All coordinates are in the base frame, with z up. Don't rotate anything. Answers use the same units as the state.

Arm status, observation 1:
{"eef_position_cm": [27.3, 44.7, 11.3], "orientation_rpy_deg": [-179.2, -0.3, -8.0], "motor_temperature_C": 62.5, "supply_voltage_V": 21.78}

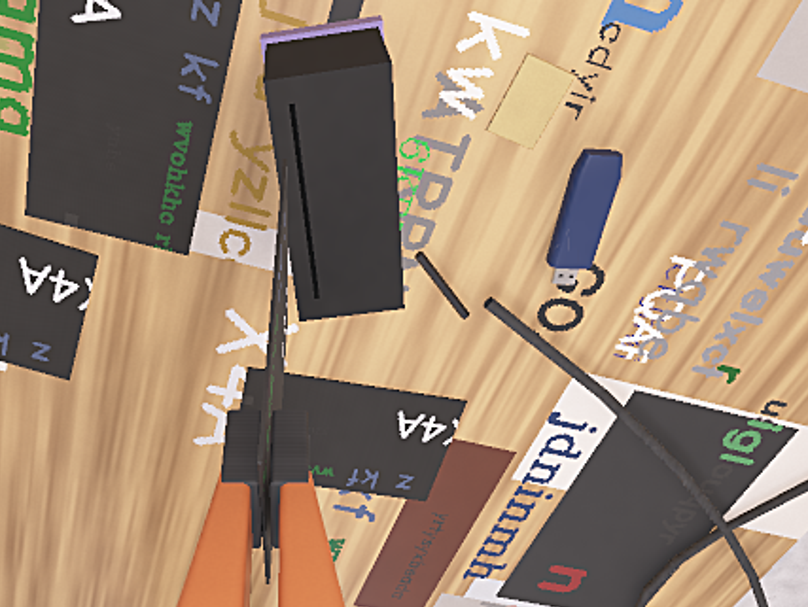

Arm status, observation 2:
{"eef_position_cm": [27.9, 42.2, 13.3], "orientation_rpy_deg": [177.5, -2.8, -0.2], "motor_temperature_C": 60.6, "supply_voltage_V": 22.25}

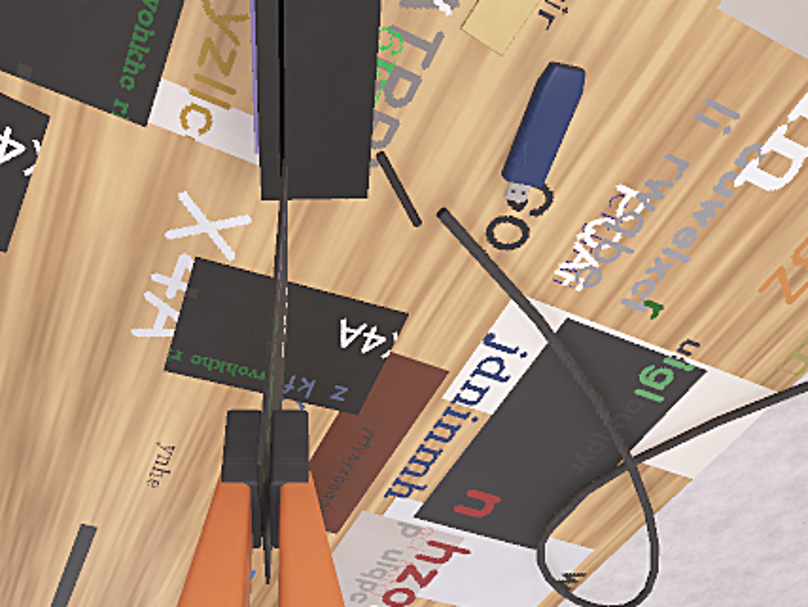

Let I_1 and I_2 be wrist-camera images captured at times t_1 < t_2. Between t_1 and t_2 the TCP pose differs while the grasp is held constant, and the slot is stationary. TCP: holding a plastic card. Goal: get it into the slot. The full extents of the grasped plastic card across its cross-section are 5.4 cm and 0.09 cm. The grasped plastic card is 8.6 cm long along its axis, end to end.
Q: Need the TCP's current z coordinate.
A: 13.3
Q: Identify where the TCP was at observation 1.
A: [27.3, 44.7, 11.3]
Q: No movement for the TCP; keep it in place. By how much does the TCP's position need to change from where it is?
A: [0.0, 0.0, 0.0]
